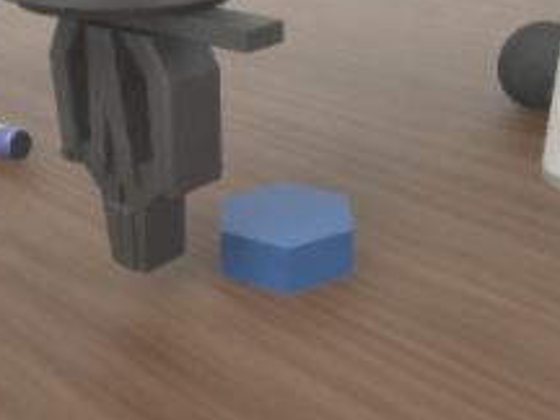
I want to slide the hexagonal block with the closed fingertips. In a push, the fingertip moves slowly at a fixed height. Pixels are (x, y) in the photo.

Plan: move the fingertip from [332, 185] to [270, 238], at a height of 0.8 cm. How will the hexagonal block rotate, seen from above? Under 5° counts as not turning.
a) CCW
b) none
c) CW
a
